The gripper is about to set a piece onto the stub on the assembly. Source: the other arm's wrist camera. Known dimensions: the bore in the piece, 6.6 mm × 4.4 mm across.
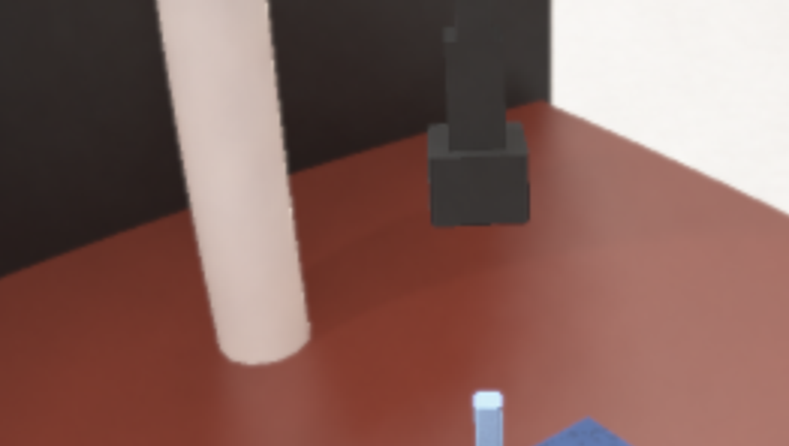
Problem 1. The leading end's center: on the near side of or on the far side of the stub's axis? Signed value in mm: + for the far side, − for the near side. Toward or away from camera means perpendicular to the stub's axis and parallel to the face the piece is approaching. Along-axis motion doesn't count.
3.7

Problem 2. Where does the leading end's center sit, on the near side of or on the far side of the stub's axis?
far side

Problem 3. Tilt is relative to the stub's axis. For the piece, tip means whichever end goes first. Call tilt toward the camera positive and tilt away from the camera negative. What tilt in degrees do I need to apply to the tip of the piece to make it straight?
+9°
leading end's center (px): (478, 205)
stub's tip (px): (487, 400)
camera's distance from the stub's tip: 14.6 cm
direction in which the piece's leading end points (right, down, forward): [0.03, 0.83, 0.56]
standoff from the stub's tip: 27.7 mm
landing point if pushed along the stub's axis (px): (486, 390)
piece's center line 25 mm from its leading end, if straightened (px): (471, 24)
